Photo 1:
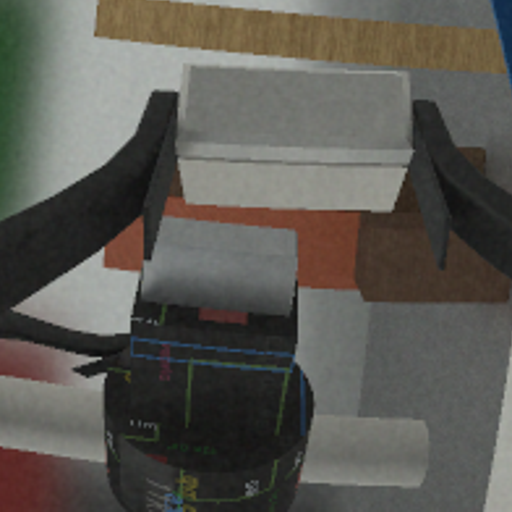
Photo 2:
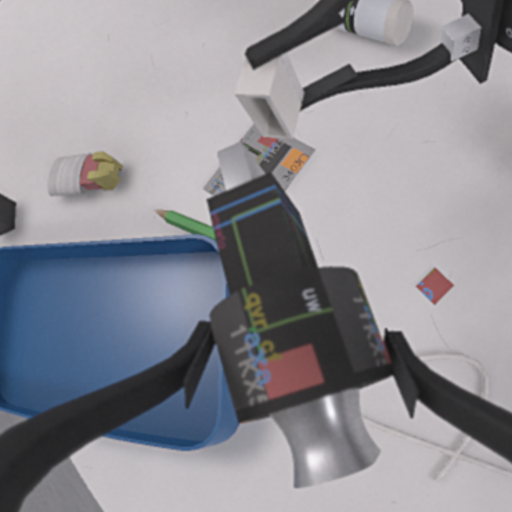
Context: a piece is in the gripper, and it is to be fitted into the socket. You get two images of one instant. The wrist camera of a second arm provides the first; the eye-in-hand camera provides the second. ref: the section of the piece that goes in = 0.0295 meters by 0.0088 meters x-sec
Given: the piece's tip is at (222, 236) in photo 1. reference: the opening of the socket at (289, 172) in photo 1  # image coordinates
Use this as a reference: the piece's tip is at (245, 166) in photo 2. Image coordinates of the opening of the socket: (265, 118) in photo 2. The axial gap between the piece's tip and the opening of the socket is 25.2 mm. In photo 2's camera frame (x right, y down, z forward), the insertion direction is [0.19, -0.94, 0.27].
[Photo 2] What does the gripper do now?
Tilt the piece's back end 25 degrees left and 18 degrees away from the camera, pivoting on its leading end. Move the piece 2.7 mm right and 11.9 mm away from the camera. Then push it straight in.
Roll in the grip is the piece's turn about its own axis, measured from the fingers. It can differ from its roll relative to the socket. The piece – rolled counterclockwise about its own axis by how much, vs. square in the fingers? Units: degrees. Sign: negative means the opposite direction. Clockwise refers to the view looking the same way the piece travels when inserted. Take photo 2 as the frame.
18
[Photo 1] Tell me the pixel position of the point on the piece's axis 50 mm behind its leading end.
(208, 399)
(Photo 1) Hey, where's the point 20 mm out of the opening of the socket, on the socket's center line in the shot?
(286, 217)
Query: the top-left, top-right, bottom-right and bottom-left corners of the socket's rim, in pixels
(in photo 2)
(241, 97), (265, 98), (287, 136), (266, 134)
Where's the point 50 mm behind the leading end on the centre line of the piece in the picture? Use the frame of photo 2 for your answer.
(287, 305)
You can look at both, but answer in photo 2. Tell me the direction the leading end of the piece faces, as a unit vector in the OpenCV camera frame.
[-0.30, -0.85, 0.43]
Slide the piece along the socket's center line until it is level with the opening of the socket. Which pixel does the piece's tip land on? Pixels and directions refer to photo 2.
(262, 102)
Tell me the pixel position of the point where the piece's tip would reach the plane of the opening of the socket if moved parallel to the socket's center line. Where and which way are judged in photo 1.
(217, 182)
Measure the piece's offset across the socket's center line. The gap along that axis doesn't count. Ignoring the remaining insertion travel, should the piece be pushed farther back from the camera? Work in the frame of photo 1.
Yes.
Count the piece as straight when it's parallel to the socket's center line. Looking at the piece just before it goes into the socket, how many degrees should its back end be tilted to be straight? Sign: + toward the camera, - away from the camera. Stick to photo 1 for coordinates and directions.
-30°
